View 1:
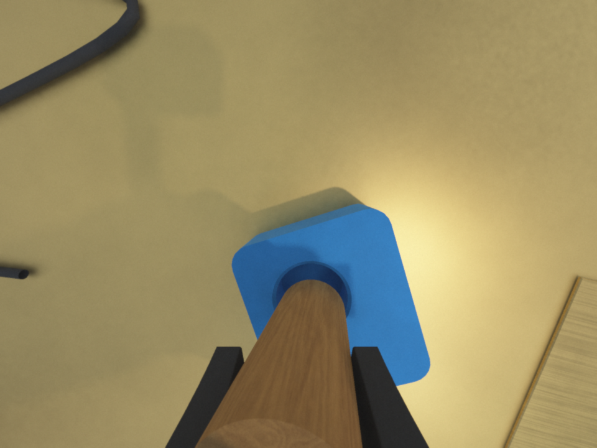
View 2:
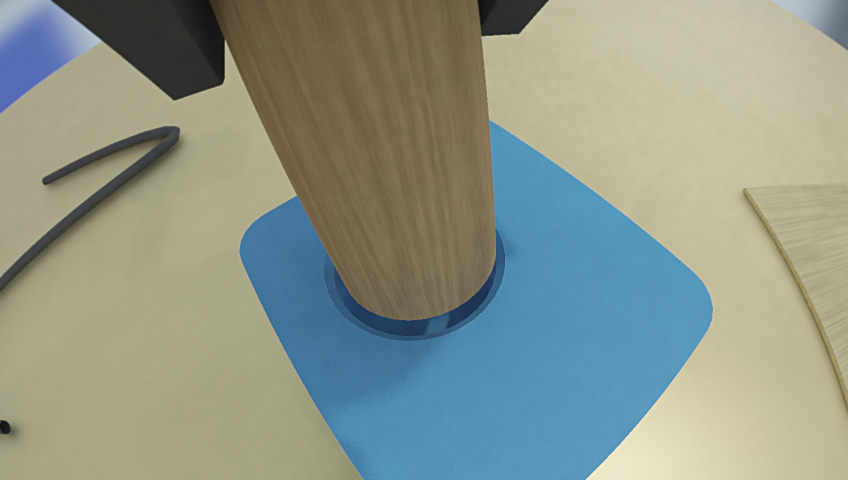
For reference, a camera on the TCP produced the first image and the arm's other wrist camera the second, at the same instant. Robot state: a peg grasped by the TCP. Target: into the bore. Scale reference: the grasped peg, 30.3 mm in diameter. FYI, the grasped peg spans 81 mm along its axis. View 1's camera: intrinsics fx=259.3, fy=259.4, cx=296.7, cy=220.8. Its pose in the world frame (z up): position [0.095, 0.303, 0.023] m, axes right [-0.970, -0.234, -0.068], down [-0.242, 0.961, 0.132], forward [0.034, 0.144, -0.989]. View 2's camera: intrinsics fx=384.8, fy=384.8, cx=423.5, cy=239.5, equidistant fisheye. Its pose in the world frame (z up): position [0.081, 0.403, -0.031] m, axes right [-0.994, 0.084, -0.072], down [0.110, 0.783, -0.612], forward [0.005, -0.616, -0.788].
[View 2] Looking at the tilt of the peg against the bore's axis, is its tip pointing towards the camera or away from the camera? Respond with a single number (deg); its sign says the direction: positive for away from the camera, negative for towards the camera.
-5

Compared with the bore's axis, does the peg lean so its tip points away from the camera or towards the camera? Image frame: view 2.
towards

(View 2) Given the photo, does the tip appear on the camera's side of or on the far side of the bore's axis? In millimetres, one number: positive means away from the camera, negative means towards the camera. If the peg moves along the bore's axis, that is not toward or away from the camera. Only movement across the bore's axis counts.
-3.3

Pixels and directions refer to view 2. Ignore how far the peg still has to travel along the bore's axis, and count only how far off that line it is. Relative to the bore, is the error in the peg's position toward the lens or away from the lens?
Toward the lens

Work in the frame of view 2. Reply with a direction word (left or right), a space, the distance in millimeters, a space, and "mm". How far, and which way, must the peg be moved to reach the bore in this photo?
left 0.9 mm

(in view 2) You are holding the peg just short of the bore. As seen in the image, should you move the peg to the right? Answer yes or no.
No

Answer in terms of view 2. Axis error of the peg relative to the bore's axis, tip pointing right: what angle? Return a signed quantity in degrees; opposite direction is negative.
5

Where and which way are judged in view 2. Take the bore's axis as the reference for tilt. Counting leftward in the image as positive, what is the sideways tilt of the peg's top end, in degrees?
5°

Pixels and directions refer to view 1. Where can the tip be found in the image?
[311, 311]

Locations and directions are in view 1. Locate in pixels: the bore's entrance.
[311, 299]

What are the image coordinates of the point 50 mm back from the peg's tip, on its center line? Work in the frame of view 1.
[297, 382]

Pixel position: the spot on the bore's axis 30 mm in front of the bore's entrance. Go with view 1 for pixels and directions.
[310, 334]

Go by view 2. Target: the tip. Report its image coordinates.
[416, 251]

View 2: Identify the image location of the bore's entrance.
[413, 255]

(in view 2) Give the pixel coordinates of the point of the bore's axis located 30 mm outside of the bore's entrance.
[394, 140]

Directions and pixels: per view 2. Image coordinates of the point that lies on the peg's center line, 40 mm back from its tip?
[361, 50]

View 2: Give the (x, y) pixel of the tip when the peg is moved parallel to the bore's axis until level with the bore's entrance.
[419, 267]

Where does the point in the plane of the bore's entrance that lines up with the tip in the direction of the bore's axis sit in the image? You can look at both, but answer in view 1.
[312, 306]

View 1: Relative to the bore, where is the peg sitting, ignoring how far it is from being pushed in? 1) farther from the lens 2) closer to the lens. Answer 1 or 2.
1

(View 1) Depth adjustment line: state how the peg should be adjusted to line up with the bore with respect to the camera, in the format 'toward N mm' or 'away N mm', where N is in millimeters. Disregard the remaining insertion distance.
toward 3.4 mm
